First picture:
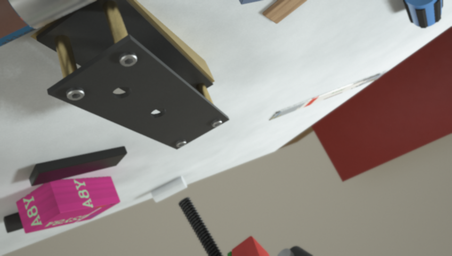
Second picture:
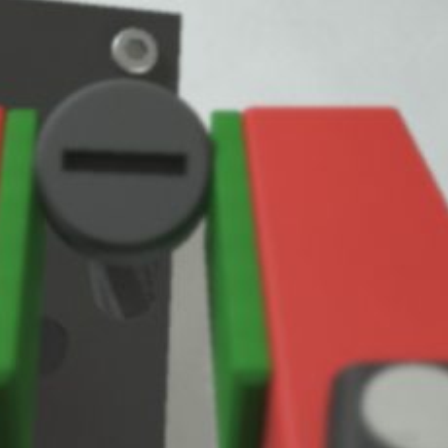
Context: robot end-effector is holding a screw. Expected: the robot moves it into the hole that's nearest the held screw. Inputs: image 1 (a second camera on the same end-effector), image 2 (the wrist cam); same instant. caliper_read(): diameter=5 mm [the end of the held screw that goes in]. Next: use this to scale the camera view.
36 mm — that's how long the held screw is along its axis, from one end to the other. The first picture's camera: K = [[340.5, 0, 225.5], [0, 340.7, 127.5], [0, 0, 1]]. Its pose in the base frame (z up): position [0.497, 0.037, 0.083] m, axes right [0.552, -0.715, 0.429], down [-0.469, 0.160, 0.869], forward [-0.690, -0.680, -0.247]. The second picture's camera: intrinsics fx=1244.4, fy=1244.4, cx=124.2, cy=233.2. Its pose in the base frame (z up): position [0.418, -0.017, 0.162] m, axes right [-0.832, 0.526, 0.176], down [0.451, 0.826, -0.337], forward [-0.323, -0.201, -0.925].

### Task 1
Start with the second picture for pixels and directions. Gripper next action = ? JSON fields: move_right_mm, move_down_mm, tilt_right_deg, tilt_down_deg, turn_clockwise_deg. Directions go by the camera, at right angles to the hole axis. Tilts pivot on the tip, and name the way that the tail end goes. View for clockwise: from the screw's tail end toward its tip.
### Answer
{"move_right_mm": -2.8, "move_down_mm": 1.1, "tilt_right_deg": 10, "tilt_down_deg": 3, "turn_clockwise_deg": 0}
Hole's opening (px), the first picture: [158, 113]
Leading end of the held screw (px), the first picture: [183, 200]
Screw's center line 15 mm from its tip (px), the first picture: [204, 236]
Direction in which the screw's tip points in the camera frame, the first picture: [-0.53, -0.75, 0.39]
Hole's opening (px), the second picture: [39, 346]
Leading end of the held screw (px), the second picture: [124, 291]
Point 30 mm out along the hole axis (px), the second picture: [76, 314]
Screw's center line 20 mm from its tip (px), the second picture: [124, 232]
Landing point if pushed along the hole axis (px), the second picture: [65, 336]
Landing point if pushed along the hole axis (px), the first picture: [154, 117]
